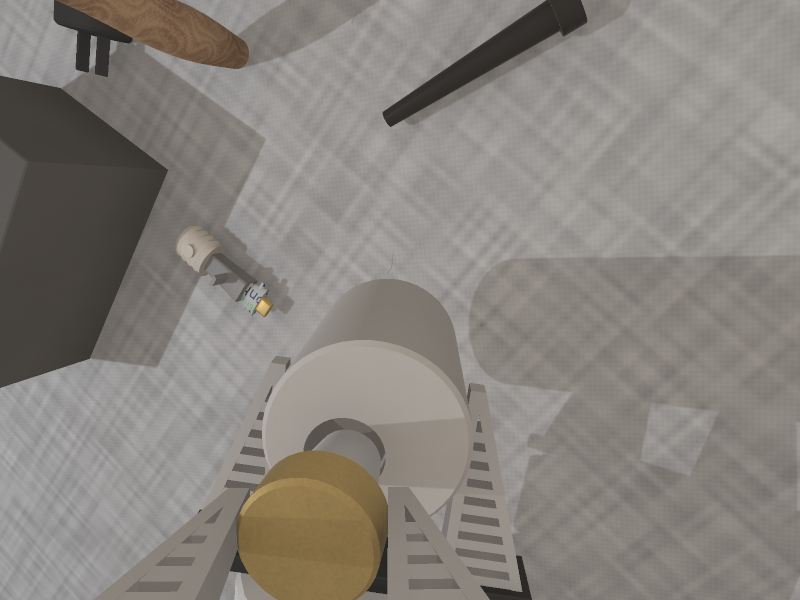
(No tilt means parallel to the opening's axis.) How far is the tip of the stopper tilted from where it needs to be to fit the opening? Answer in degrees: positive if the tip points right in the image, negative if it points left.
+6°
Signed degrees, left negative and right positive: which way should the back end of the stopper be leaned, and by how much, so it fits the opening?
+6°
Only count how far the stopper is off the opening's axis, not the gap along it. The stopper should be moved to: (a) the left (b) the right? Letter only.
a
